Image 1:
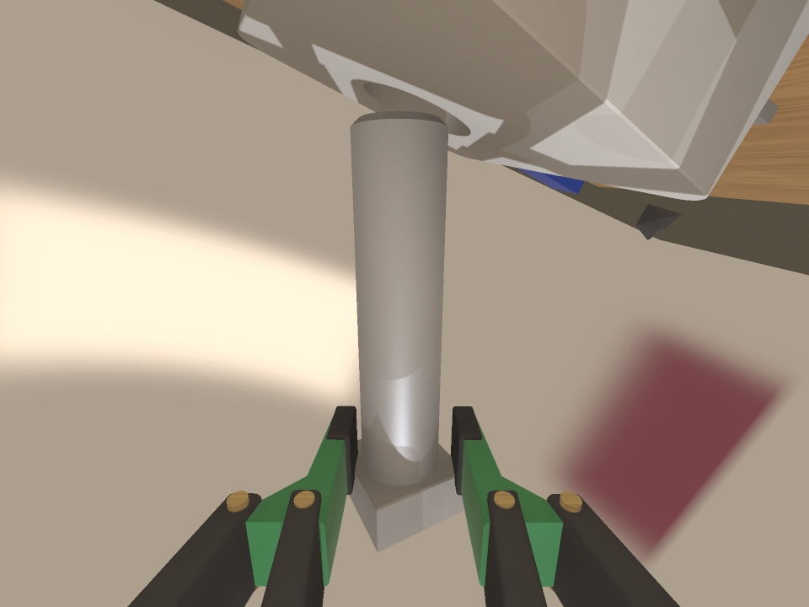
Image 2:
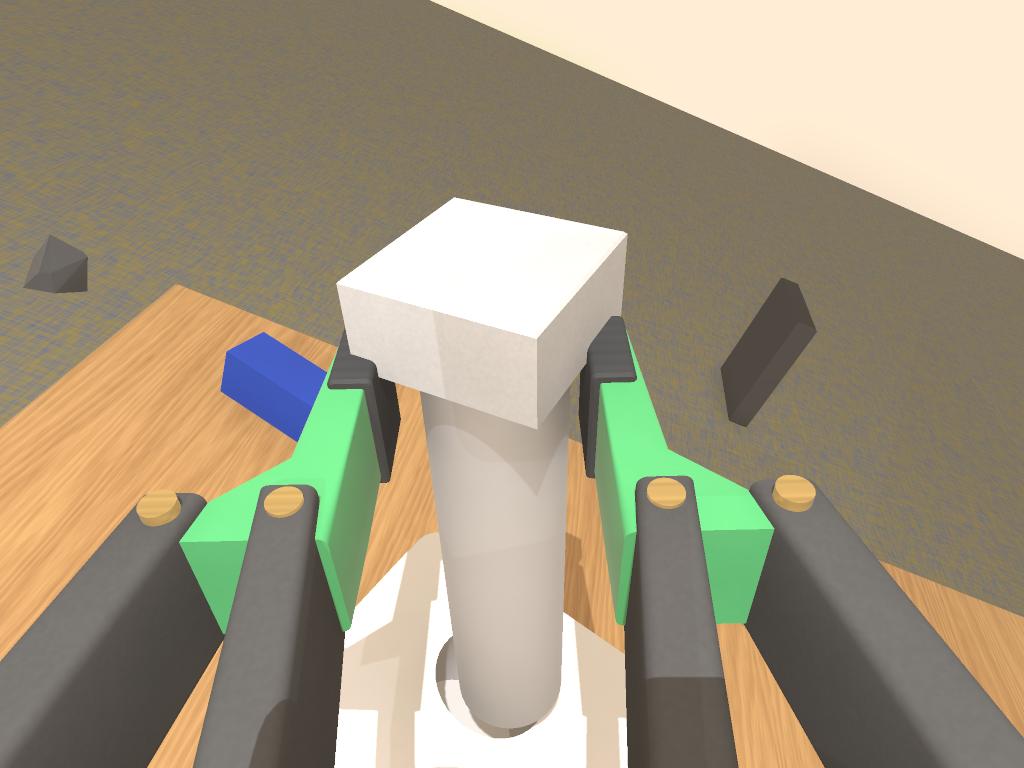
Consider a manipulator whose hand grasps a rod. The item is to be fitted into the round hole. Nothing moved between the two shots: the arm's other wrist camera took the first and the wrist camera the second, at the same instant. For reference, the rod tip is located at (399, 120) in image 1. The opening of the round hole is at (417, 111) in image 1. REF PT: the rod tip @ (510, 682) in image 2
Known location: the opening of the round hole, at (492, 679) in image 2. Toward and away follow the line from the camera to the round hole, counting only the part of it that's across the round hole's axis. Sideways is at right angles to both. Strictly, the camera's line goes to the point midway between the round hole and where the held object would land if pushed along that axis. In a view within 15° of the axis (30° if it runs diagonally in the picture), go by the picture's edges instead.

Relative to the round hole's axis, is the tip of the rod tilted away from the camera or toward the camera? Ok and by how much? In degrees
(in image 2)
Away, 12°

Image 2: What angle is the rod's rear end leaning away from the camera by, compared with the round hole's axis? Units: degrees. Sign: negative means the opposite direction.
-12

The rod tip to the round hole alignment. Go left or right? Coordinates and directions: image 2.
Left

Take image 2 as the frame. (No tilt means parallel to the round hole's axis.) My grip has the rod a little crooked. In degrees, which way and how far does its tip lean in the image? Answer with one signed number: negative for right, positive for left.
-18°

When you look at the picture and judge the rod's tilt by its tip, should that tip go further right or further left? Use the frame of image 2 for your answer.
The tip should go further left.
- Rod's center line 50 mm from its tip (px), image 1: (399, 304)
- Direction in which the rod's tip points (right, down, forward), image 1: [0.00, -0.96, -0.28]
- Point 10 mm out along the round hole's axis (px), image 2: (505, 658)
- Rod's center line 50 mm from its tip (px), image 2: (504, 556)
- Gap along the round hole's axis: 4.1 mm
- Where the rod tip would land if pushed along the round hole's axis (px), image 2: (505, 690)
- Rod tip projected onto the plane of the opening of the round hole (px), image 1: (405, 103)
